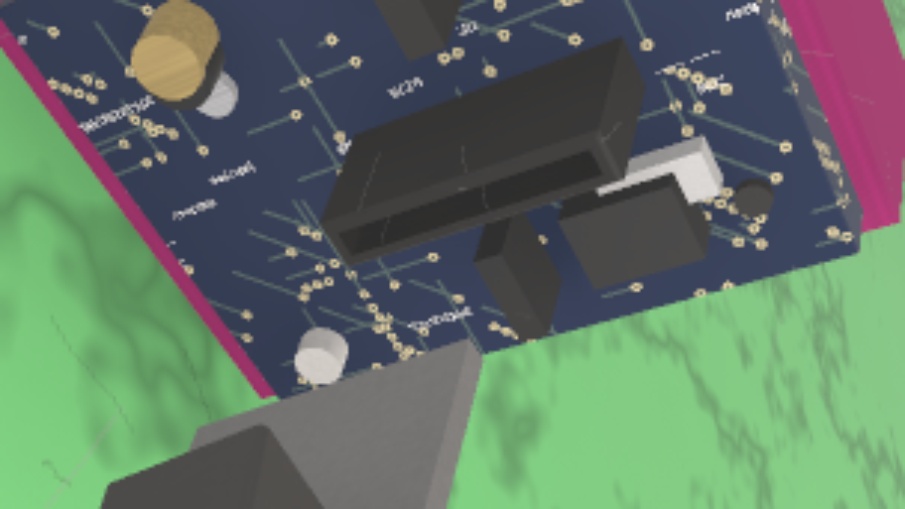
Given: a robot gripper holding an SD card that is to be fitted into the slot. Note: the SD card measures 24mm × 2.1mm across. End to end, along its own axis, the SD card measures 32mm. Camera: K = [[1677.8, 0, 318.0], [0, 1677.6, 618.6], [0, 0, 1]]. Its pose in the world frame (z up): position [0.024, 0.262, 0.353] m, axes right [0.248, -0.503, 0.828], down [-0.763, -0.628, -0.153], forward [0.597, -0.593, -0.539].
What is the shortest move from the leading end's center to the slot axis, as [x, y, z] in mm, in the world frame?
[0.0, -5.7, 1.5]

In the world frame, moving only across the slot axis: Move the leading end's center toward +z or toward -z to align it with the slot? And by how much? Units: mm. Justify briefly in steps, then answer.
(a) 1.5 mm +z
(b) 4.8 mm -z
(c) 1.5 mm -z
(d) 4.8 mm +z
Move to the right ≈ 5.0 mm, along [0.00, -0.69, 0.73]
Move further from the camera ≈ 3.1 mm, along [0.00, -0.73, -0.69]
z: 5.0 × 0.73 + 3.1 × -0.69 = 1.5 mm
Answer: a

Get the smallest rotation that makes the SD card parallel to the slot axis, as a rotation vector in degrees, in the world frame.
[0, -2, 1]

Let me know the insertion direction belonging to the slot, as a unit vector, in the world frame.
[1.00, 0.00, 0.00]

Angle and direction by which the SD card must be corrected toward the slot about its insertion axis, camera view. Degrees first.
2° clockwise

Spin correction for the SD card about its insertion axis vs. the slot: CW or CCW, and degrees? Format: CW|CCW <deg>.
CW 2

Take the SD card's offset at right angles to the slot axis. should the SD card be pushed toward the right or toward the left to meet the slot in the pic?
toward the right

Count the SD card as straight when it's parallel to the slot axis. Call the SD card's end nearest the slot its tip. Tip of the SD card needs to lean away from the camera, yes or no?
No

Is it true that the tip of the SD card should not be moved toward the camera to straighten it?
No

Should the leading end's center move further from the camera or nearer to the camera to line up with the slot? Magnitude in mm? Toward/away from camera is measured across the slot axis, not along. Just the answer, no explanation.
further, 3.1 mm

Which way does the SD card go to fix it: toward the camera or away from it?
Away from the camera, 3.1 mm.

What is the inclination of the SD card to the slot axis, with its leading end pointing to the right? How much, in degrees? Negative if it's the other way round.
-1

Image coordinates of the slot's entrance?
[464, 205]

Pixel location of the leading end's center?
[334, 393]

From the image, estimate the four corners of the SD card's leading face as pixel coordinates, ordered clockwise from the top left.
[198, 425], [470, 336], [484, 358], [213, 444]

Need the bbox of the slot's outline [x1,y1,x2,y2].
[337, 149, 603, 255]

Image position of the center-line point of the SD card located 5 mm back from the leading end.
[319, 439]

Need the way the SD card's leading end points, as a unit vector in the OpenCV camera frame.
[0.23, -0.75, 0.62]

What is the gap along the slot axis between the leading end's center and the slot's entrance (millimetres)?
28.9 mm

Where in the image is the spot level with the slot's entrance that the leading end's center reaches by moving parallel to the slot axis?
[418, 157]

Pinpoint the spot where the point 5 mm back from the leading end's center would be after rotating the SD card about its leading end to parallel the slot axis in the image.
[317, 440]
